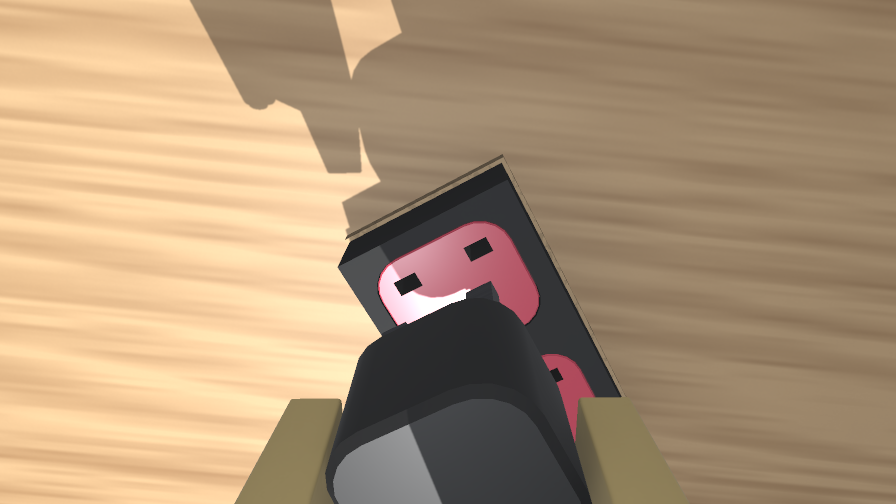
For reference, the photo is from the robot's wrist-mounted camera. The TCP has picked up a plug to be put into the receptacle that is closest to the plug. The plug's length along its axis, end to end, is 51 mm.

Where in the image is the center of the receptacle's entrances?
(459, 294)
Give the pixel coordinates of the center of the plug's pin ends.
(459, 345)
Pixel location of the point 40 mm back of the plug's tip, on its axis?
(460, 460)
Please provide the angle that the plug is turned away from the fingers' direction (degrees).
0°
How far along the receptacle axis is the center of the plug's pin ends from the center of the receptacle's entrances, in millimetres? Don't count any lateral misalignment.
28.1 mm
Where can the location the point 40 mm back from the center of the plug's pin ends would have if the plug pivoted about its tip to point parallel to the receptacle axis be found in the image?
(460, 460)
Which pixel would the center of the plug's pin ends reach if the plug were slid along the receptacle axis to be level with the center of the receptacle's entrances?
(458, 295)
